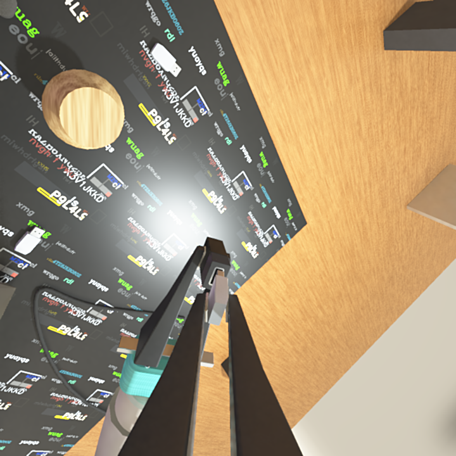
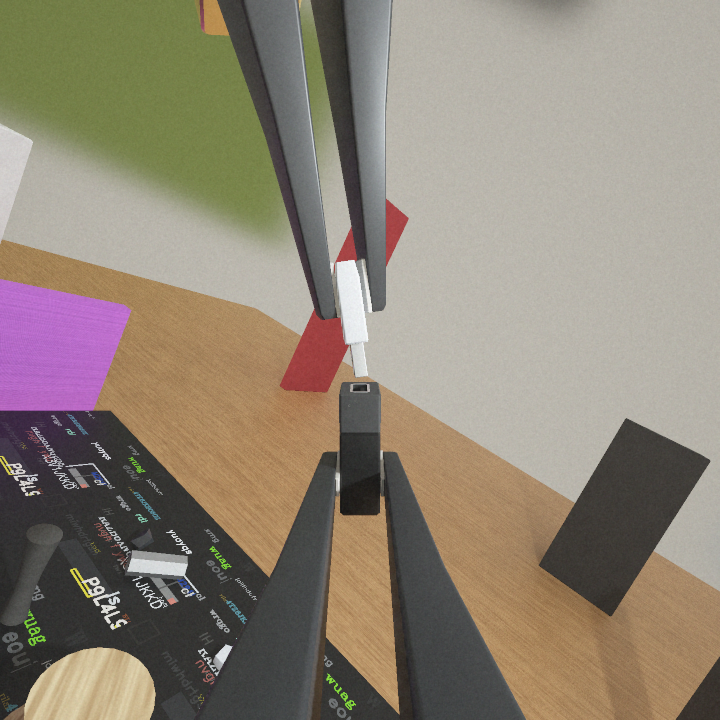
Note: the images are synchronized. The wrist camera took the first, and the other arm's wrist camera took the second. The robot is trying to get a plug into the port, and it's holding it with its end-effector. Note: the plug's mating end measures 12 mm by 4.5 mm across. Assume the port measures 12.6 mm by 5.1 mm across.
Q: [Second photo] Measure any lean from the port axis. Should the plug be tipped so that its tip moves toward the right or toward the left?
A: Its tip should move toward the left.
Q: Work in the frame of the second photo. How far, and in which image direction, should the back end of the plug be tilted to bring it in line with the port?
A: 8° to the right
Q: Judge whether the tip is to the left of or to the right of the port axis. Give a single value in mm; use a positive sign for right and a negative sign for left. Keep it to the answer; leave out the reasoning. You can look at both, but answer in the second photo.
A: 0.2
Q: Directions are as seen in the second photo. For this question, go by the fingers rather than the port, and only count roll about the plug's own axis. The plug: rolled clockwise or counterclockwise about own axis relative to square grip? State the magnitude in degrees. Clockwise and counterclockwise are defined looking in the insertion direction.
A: Clockwise, 15 deg
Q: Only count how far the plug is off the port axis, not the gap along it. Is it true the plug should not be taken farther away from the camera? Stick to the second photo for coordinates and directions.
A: Yes
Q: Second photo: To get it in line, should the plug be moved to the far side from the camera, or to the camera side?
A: To the camera side, 1.6 mm.
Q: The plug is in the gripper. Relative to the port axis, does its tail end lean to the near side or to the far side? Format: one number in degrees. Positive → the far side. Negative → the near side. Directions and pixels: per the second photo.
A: 0
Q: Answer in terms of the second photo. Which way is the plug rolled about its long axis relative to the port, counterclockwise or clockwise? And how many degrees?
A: Counterclockwise, 4 deg
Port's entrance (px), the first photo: (216, 276)
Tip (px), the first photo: (218, 278)
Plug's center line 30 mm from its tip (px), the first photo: (217, 304)
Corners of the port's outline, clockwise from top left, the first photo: (216, 268), (223, 269), (216, 285), (209, 283)
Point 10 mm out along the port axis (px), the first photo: (218, 284)
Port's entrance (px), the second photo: (359, 387)
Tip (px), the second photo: (360, 374)
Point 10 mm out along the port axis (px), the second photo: (359, 360)
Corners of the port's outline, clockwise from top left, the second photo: (353, 384), (366, 384), (367, 391), (352, 391)
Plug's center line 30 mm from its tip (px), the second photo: (348, 290)
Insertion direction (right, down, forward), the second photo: [0.00, 0.99, 0.15]
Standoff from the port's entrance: 4.6 mm
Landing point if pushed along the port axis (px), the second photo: (360, 386)
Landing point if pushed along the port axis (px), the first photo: (217, 274)
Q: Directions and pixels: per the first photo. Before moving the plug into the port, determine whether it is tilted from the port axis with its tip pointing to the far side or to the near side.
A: Far side
